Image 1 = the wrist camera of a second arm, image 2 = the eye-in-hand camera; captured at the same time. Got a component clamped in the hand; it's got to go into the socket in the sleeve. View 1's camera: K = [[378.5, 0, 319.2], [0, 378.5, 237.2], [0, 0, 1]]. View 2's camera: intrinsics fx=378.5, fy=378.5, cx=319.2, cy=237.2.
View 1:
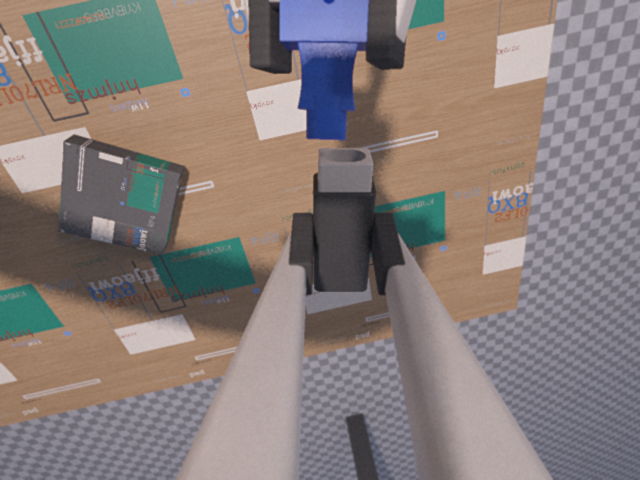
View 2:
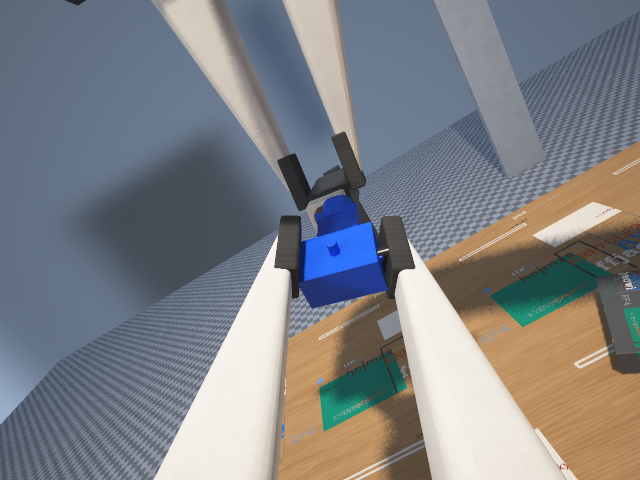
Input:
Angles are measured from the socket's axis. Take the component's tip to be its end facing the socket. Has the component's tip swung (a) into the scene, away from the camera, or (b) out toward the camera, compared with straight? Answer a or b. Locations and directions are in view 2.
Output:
b
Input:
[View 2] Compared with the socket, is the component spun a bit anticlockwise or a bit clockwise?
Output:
clockwise
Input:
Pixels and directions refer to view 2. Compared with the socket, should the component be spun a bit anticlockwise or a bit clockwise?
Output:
anticlockwise
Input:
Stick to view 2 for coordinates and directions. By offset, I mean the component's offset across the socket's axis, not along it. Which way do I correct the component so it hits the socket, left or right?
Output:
left
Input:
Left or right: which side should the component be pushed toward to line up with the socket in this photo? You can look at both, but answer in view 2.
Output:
left
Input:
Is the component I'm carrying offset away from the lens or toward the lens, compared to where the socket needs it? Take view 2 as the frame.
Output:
It's offset toward the lens.
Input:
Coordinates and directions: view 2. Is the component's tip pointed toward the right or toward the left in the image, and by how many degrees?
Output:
Toward the left, 10°
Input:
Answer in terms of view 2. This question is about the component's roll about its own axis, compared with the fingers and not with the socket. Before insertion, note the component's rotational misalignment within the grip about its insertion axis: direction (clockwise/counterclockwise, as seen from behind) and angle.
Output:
Counterclockwise, 21°
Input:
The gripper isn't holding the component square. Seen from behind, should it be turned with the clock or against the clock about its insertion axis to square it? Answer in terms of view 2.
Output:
It should be turned with the clock.
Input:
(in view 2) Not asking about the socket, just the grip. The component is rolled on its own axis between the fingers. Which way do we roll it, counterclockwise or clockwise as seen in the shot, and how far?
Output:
Clockwise, 21°
